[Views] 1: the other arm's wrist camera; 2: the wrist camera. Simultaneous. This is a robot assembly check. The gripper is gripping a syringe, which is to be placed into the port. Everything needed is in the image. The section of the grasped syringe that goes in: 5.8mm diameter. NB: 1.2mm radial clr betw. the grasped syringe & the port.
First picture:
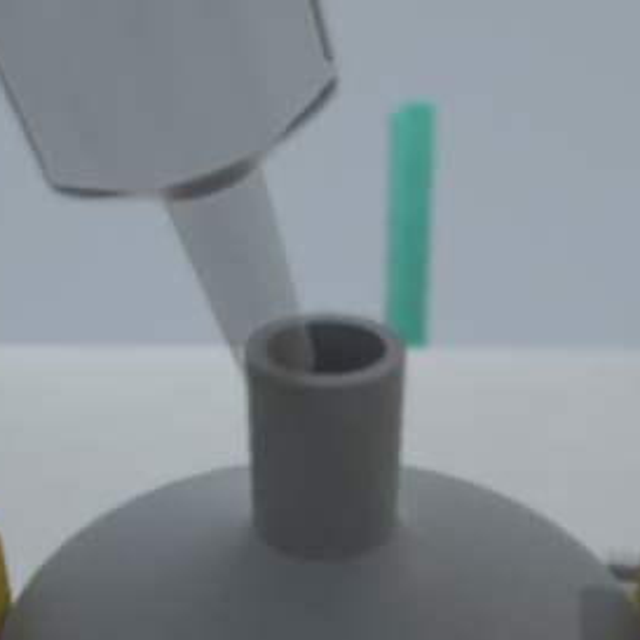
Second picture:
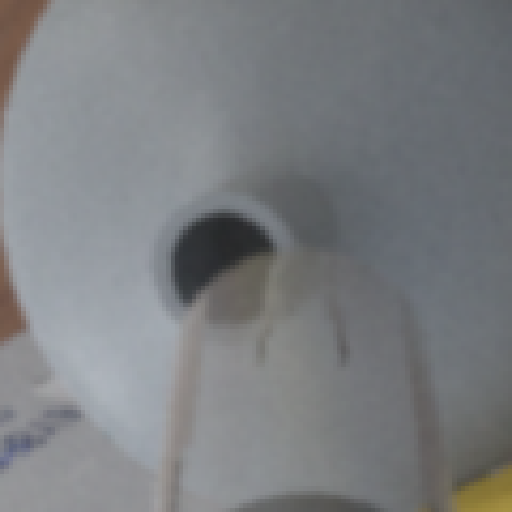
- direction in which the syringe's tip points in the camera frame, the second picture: [-0.01, -0.54, 0.84]
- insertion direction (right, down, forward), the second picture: [0.21, -0.36, 0.91]
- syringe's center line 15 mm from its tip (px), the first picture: (195, 137)
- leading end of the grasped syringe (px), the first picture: (279, 369)
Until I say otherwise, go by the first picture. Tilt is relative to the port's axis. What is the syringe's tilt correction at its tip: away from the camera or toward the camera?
The tip needs 5° toward the camera.
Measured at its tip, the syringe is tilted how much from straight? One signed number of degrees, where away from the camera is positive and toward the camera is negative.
+5°
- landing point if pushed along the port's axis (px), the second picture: (303, 275)
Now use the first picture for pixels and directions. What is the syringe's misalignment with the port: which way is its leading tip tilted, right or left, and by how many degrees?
Right, 16 degrees
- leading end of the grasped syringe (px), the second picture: (301, 277)
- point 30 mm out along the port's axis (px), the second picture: (93, 365)
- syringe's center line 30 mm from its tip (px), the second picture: (304, 477)
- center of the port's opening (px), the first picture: (325, 347)
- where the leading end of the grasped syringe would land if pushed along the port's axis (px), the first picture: (279, 380)
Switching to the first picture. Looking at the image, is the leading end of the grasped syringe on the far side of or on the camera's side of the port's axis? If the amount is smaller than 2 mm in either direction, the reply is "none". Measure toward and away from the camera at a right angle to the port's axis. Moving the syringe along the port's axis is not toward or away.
camera's side
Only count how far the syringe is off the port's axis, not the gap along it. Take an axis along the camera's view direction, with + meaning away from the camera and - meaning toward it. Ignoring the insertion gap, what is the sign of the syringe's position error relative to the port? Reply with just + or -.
-
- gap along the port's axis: 0.8 mm
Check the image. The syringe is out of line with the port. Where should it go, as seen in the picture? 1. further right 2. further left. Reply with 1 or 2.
1
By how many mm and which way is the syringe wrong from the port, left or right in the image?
3.1 mm left
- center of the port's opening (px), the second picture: (225, 270)
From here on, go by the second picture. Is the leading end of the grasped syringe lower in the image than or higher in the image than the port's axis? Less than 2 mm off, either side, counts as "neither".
neither
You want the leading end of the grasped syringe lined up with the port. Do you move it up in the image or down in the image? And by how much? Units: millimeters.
up, 0.2 mm
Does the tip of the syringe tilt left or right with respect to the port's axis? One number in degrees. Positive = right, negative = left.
-13
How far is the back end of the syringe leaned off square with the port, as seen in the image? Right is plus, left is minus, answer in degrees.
13°
